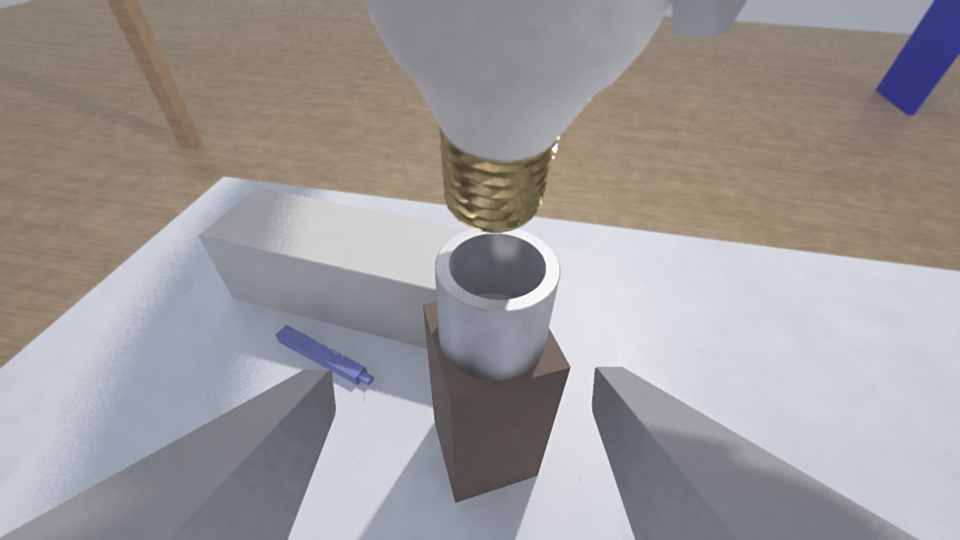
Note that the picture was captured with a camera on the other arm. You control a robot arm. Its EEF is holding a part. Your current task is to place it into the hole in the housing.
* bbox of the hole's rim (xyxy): [449, 233, 546, 299]

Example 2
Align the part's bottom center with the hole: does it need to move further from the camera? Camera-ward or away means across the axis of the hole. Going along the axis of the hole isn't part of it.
no

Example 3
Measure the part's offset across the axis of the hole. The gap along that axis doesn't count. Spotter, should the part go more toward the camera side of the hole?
Yes
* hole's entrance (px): x=497, y=263
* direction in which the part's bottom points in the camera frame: [-0.03, 0.49, 0.87]
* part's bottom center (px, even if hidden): x=493, y=194
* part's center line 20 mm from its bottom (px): x=498, y=135
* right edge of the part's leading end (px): x=538, y=198

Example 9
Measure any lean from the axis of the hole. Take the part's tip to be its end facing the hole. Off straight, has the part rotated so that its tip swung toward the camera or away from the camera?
Away from the camera

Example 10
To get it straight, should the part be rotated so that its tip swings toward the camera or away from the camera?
Toward the camera
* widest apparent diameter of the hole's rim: 98 px
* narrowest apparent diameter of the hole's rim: 66 px

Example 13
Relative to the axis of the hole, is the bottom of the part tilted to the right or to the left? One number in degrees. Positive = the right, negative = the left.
-2
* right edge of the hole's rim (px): x=546, y=267
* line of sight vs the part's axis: 39°
